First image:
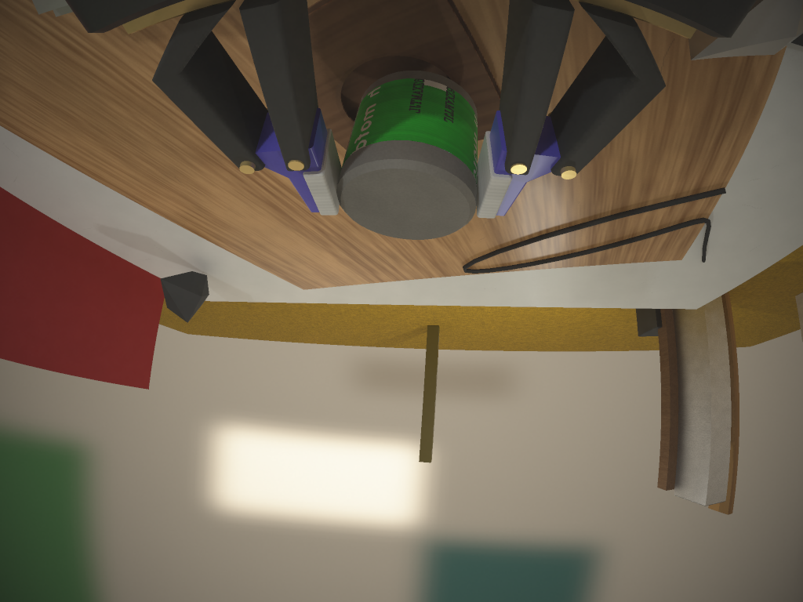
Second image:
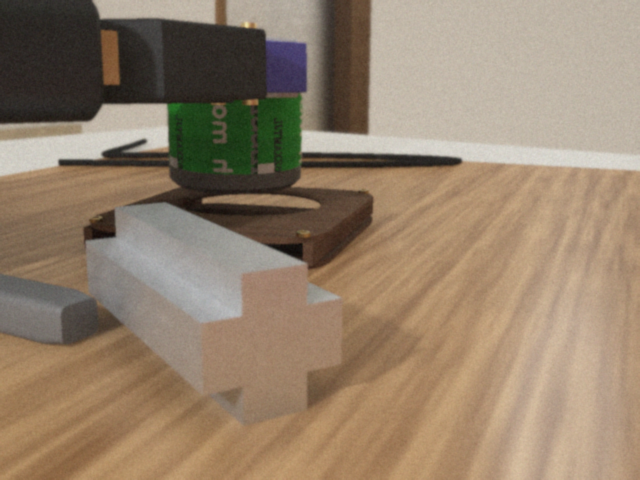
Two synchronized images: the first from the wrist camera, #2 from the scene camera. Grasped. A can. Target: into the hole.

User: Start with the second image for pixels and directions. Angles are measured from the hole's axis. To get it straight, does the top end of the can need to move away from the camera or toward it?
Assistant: Away
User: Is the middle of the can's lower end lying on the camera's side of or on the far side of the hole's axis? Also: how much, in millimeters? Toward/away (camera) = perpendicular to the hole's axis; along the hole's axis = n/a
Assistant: far side, 6.1 mm
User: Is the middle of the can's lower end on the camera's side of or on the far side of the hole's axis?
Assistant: far side
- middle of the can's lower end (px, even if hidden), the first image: (418, 113)
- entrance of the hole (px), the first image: (399, 103)
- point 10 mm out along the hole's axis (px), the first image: (397, 119)
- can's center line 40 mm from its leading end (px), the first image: (407, 189)
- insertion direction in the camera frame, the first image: [0.07, -0.96, 0.28]
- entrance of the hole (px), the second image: (252, 201)
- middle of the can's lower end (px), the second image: (235, 180)
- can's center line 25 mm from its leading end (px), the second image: (235, 112)
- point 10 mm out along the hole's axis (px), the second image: (251, 174)
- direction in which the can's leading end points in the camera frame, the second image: [-0.02, 0.96, 0.28]
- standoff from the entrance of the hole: 6.6 mm
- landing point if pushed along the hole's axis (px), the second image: (236, 198)
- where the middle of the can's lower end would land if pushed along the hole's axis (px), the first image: (419, 103)
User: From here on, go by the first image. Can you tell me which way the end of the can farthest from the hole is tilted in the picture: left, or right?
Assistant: Left
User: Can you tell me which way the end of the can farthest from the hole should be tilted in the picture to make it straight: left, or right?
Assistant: Right
